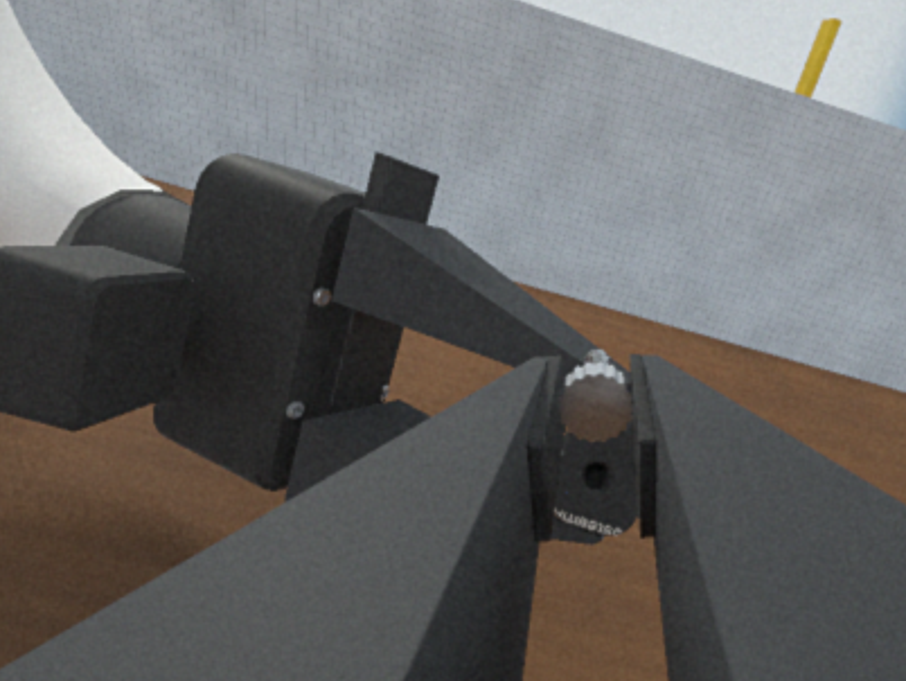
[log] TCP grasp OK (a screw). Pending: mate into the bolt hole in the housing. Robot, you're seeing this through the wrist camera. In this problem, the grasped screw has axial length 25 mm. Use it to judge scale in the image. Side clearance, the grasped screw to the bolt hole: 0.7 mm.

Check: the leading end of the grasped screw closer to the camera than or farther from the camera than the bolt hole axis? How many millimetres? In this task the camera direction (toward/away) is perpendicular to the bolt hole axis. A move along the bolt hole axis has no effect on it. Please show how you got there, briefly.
Leading end at [597, 361], bolt hole at [595, 477]
Gap along the axis ≈ 6.6 mm
Pushed straight in, it lands at [597, 355]
Its miss has a component of 122.3 px closer to the camera
Scale that way ≈ 3.89 px/mm
Offset = 122.3 / 3.89 = 31.4 mm
=> Closer, 31.4 mm
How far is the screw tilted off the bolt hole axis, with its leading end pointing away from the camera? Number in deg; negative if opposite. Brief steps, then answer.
Leading end at [597, 361]
20 mm back along its center line: [596, 396]
If it were straight, that would be at [596, 382]
The difference has a component of 14.5 px farther from the camera
At about 4.92 px/mm, that's 14.5 / 4.92 = 2.9 mm
Its rear end leans asin(2.9 / 20) = 8° that way, so its leading end points closer to the camera
=> -8
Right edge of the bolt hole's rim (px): [610, 477]
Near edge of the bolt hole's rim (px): [596, 463]
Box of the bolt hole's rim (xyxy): [581, 463, 610, 491]
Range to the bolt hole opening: 15.0 cm
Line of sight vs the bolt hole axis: 23°
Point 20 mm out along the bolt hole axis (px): [594, 514]
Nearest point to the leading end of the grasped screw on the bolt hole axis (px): [595, 488]
